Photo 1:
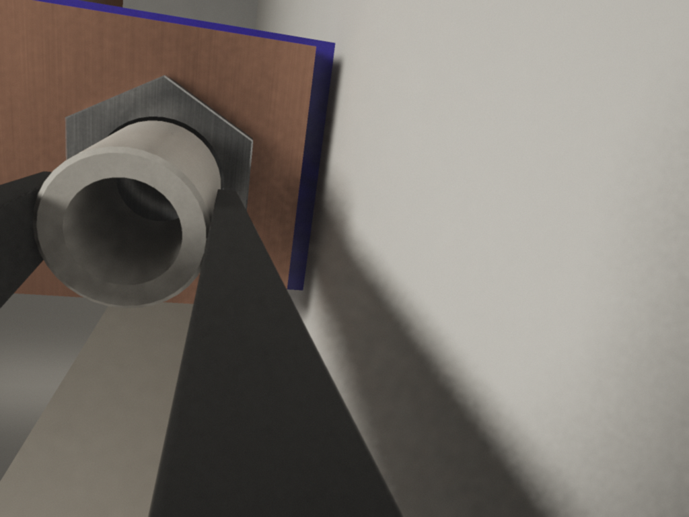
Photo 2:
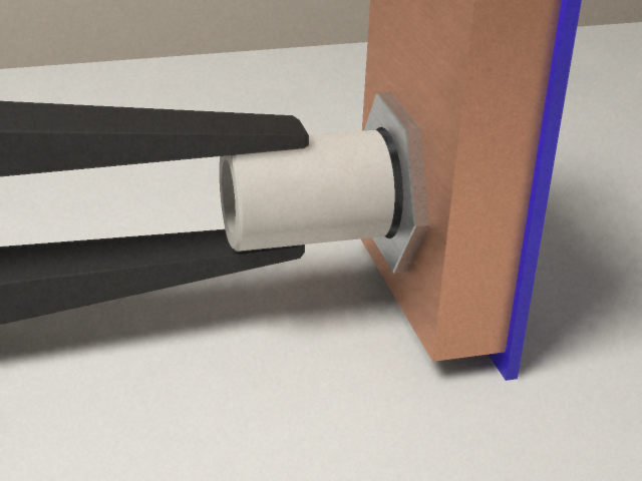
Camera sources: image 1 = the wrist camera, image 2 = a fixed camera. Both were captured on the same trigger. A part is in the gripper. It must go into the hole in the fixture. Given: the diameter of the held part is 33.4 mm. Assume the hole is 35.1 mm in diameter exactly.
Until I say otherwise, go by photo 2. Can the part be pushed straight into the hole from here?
Yes. It's lined up and straight, so slide it straight in.
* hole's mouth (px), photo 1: (160, 180)
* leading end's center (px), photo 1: (158, 182)
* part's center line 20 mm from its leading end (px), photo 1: (146, 200)
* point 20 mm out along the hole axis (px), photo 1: (148, 197)
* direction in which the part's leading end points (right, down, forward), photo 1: [-0.17, -0.34, 0.93]
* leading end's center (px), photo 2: (377, 183)
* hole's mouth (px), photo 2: (384, 183)
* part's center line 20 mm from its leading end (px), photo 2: (315, 188)
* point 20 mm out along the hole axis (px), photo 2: (322, 188)
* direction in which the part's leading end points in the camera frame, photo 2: [0.96, -0.09, 0.25]
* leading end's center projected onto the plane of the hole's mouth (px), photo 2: (384, 182)
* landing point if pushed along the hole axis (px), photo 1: (160, 180)
